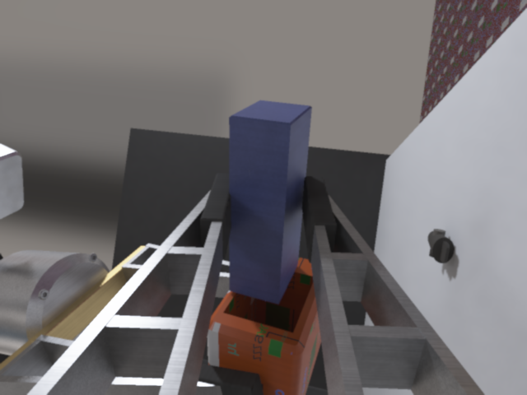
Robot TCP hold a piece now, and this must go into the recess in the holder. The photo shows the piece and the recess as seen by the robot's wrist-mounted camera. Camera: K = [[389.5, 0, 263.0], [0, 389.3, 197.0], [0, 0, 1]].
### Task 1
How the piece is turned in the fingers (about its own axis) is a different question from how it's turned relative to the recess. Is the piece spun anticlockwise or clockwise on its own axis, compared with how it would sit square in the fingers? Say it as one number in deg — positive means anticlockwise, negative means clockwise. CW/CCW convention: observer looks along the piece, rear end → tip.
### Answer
-18
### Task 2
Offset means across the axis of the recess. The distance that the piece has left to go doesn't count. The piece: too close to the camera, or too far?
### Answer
Too far
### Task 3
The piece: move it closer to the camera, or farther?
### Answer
Closer
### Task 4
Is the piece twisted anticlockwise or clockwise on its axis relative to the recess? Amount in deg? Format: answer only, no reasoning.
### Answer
0°
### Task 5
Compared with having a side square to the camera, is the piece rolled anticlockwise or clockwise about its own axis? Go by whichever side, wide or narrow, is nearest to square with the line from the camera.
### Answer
clockwise
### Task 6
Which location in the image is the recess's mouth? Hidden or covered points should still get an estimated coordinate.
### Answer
[272, 293]
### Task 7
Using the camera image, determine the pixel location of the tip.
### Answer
[265, 278]
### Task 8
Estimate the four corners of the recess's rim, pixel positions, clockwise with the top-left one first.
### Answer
[255, 262], [315, 276], [293, 333], [222, 312]
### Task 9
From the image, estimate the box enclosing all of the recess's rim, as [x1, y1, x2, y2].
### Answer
[222, 262, 315, 333]
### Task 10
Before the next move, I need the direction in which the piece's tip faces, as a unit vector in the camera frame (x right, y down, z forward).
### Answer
[-0.04, 0.90, 0.44]
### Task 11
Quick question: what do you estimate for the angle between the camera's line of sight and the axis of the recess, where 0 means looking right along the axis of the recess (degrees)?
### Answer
50°
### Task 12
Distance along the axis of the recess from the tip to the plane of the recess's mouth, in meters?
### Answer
0.0003 m
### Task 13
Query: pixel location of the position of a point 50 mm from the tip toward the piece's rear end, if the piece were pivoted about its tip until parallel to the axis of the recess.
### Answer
[269, 170]
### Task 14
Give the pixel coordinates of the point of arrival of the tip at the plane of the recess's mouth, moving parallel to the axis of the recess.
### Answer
[265, 278]
